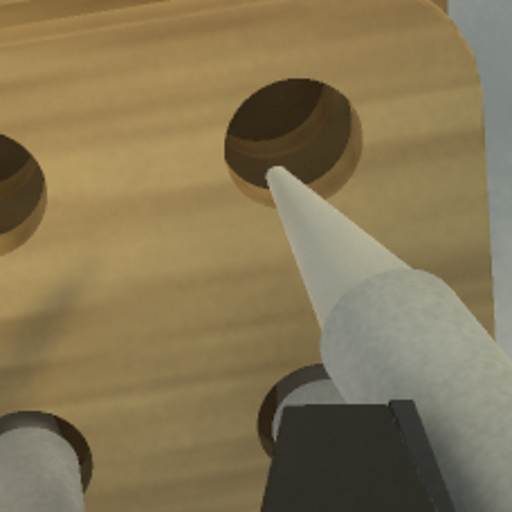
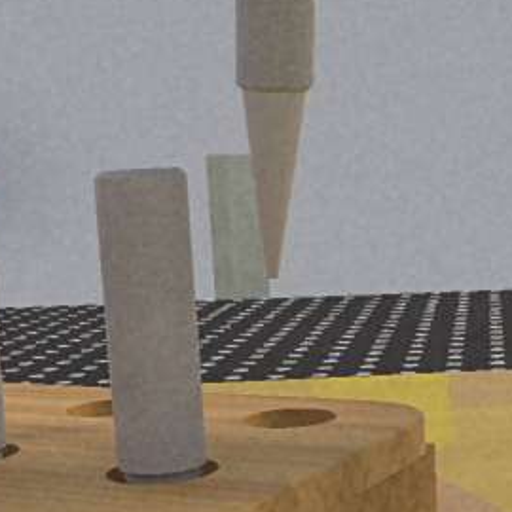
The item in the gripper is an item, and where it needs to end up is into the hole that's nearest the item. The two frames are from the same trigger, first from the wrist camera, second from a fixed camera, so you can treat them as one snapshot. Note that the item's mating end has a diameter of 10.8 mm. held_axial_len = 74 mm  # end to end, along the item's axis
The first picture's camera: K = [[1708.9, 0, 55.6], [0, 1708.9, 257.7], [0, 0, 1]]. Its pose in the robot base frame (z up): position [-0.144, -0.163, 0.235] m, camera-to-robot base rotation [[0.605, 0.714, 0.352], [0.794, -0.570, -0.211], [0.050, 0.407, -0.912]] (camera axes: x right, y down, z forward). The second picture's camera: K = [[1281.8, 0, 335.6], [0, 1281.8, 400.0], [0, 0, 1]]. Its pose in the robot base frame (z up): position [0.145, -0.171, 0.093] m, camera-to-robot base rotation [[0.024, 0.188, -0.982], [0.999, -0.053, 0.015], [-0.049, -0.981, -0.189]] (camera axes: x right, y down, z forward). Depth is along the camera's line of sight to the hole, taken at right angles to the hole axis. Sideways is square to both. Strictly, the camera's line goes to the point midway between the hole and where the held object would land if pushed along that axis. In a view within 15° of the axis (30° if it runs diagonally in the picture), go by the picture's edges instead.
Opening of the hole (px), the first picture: [293, 145]
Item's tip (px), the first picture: [276, 175]
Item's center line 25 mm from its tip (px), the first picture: [361, 292]
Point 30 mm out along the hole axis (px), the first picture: [346, 249]
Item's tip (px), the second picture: [272, 277]
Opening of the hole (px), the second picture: [289, 417]
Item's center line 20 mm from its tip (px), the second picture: [273, 160]
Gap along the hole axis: 23.1 mm
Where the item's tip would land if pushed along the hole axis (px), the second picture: [279, 409]
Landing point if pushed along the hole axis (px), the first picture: [242, 102]
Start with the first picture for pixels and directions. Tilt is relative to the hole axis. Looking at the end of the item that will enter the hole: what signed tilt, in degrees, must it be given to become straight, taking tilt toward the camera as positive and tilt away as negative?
-7°
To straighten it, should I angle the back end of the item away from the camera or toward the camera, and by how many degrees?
Toward the camera, 7 degrees
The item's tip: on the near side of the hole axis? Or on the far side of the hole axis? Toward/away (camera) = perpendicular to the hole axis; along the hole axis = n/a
Near side
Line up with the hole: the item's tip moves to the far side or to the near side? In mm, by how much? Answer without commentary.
Far side, 7.6 mm
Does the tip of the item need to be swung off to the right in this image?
Yes.
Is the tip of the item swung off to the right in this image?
No.
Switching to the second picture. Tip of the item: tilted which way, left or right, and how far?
4° to the left
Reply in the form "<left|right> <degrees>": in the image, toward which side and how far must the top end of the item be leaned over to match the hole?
left 4
